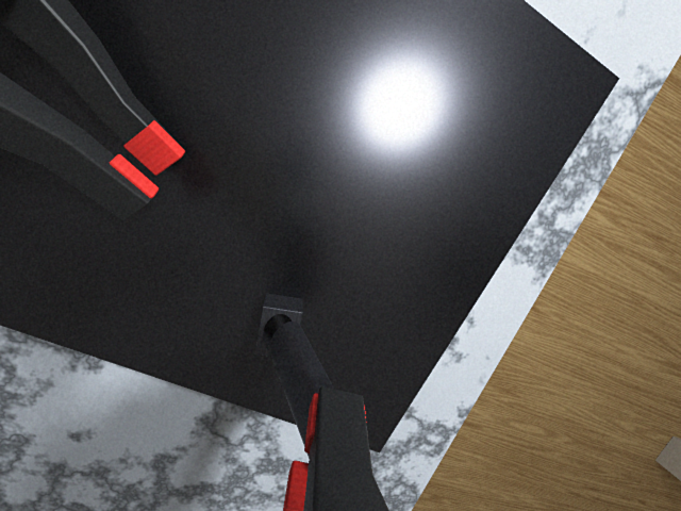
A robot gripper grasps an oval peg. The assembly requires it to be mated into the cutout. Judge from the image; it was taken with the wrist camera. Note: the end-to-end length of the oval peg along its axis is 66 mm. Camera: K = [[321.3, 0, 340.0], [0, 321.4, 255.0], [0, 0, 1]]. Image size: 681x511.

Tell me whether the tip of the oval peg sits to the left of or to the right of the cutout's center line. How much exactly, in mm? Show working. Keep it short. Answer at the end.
Leading end at [285, 340], cutout at [278, 333]
Gap along the axis ≈ 18.7 mm
Pushed straight in, it lands at [287, 323]
Its miss has a component of 7.5 px to the right
Scale that way ≈ 1.81 px/mm
Offset = 7.5 / 1.81 = 4.1 mm
Final answer: Right, 4.1 mm
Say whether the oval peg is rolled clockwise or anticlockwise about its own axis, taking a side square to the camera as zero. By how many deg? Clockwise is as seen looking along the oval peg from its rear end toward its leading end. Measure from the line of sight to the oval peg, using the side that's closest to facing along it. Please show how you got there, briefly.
Across its leading end, its midline runs from [271, 340] to [299, 339]
Square to the camera, that would run from [272, 347] to [299, 333]
So it's rolled about 33° clockwise
Final answer: Clockwise, 33°
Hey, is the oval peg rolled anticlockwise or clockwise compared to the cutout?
Clockwise
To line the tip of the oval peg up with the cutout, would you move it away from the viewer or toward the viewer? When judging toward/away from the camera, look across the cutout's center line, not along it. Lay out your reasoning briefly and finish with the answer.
Leading end at [285, 340], cutout at [278, 333]
Gap along the axis ≈ 18.7 mm
Pushed straight in, it lands at [287, 323]
Its miss has a component of 11.3 px toward the viewer
Scale that way ≈ 1.63 px/mm
Offset = 11.3 / 1.63 = 6.9 mm
Final answer: Away
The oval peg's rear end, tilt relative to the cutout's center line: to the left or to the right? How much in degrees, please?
Right, 19°
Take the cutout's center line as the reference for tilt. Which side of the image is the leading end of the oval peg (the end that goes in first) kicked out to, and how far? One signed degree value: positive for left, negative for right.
19°
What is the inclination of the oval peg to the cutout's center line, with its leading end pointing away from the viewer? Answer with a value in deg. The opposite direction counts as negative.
-10
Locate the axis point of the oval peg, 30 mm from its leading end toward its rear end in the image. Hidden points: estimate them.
[305, 385]
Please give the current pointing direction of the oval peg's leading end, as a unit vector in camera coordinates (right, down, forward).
[-0.42, -0.42, 0.80]
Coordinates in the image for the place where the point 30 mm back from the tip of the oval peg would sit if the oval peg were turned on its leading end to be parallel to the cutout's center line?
[283, 377]
